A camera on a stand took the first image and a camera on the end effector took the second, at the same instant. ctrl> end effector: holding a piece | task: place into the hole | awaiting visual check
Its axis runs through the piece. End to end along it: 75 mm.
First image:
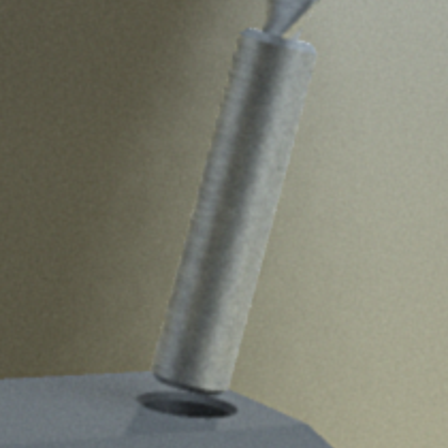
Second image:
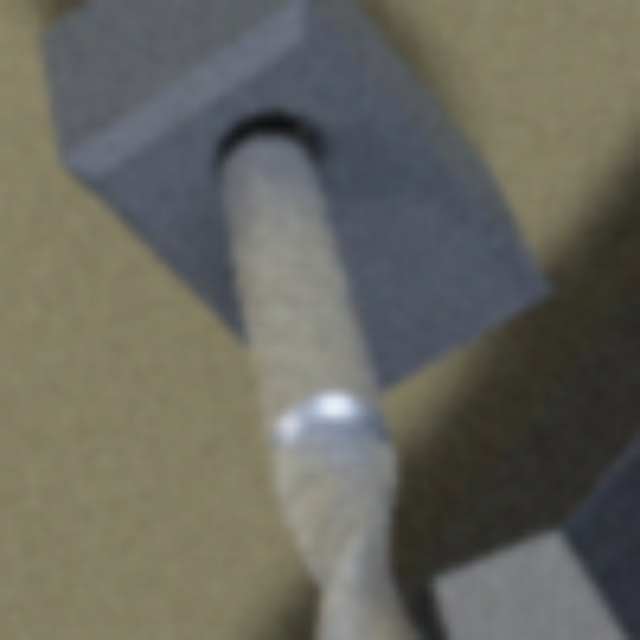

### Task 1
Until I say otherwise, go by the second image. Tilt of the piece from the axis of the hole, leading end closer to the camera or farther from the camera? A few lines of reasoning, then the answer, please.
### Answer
If it were straight, the piece would be seen about 40° from end-on
It's seen about 31° from end-on
Its rear end leans 40 - 31 = 9° closer to the camera, so its leading end points farther from the camera
Final answer: farther
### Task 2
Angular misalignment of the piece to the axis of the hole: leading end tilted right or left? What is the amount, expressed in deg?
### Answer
3° right
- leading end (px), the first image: (187, 386)
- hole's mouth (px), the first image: (186, 404)
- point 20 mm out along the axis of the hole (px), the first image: (211, 193)
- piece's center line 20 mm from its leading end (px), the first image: (242, 179)
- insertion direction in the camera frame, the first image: [-0.11, 0.97, 0.23]
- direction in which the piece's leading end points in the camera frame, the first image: [-0.25, 0.96, 0.14]
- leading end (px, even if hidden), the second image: (266, 173)
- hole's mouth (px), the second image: (270, 159)
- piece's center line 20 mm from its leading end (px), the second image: (301, 323)
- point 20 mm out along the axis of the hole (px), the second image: (329, 336)
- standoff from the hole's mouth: 1.6 mm
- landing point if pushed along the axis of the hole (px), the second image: (262, 161)
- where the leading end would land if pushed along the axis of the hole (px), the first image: (185, 402)
